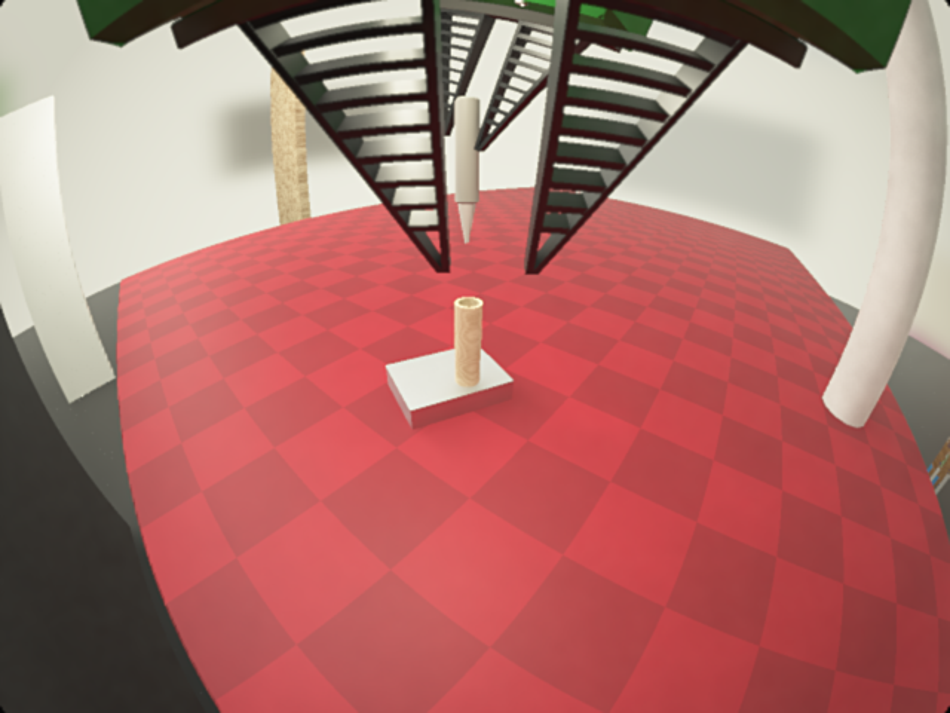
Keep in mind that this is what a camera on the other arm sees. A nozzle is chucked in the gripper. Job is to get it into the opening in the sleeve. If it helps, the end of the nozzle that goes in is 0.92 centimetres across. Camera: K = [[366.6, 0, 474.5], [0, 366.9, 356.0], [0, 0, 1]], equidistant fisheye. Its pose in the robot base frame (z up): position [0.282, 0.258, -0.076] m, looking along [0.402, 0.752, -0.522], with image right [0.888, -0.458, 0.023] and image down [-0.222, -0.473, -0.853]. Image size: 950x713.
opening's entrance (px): (468, 302)
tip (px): (466, 242)
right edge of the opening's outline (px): (479, 302)
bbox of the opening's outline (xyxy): [457, 298, 479, 307]
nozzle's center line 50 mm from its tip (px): (467, 146)
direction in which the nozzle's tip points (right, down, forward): [-0.01, 0.87, 0.50]
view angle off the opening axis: 67°
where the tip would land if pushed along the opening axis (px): (465, 297)
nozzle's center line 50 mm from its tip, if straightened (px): (468, 145)
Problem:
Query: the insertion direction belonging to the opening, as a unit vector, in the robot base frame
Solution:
[0.00, 0.00, -1.00]
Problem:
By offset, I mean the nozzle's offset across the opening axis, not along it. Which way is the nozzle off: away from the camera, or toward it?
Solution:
away
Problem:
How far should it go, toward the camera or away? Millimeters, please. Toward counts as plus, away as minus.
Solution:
+7 mm
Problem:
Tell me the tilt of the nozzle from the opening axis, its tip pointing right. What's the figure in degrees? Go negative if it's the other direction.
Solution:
1
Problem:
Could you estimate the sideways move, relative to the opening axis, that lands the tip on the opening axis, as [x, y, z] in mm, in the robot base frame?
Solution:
[-1.7, -6.9, 0.0]
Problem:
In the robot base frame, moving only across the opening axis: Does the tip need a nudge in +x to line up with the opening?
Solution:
no
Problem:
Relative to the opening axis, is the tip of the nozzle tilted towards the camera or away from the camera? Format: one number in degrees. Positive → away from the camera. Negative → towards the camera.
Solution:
-2
